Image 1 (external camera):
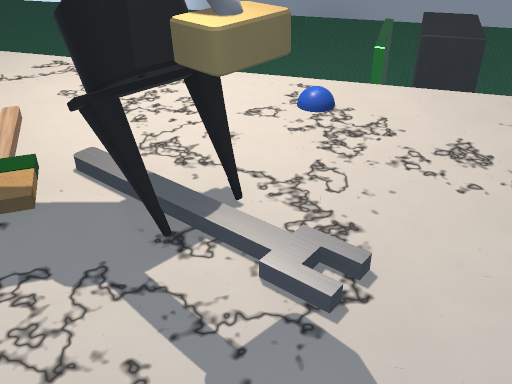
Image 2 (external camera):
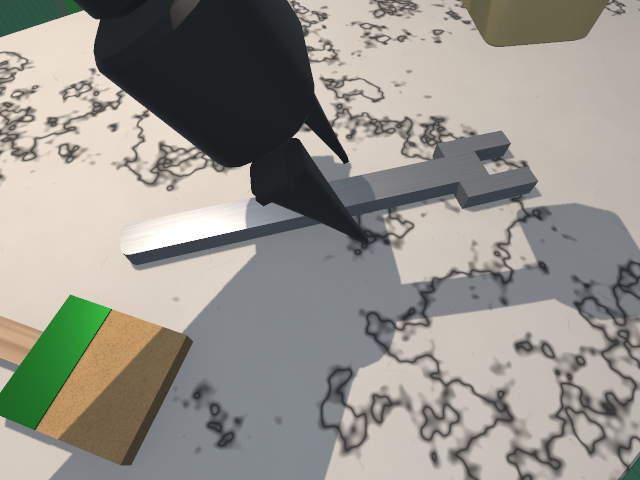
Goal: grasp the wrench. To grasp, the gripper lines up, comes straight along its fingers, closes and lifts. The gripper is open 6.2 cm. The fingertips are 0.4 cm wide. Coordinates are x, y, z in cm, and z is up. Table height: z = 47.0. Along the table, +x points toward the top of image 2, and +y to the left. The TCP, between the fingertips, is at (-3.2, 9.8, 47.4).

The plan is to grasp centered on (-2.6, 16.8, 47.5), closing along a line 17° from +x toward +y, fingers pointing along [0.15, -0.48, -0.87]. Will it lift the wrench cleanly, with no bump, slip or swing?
No.
